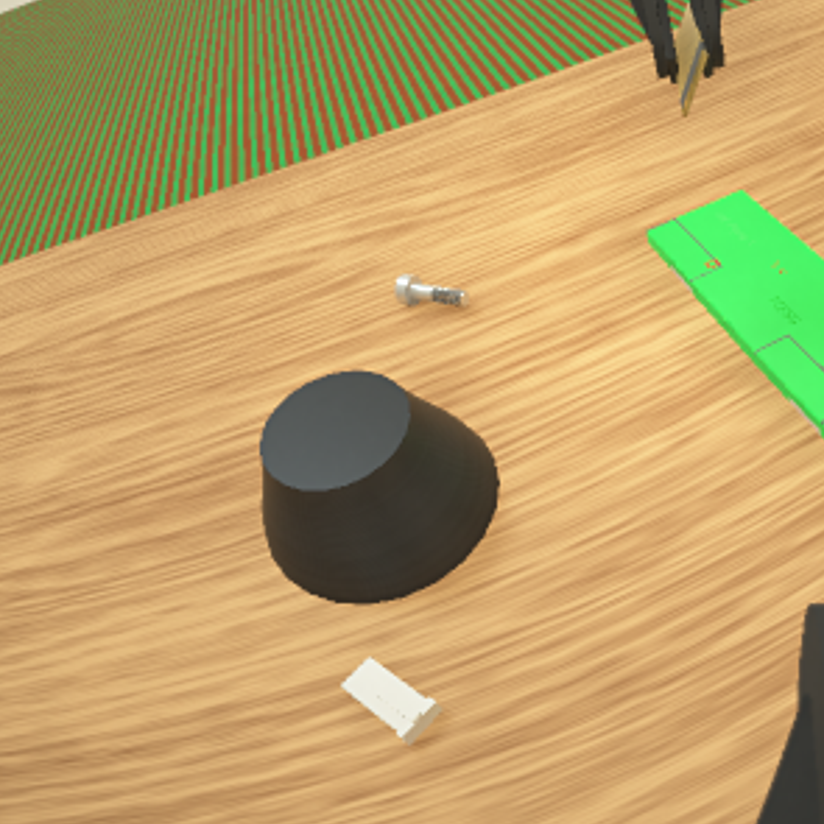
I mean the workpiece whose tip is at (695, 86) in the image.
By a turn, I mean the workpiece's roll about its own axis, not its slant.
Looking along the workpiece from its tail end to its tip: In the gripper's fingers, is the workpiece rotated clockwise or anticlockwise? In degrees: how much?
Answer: Anticlockwise, 28 deg
